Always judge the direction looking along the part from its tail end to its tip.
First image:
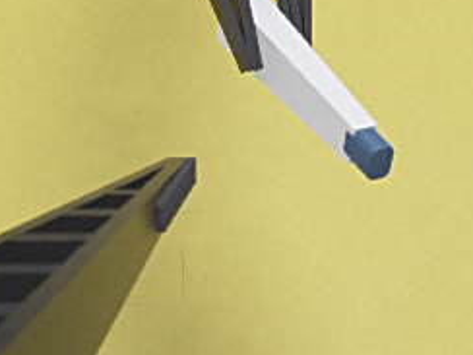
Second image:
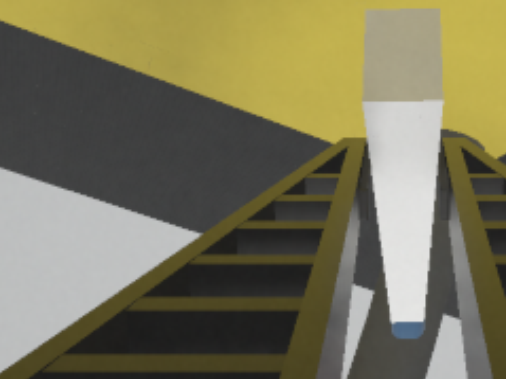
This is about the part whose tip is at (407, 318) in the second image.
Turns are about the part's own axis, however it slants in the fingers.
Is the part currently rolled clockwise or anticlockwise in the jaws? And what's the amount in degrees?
0°
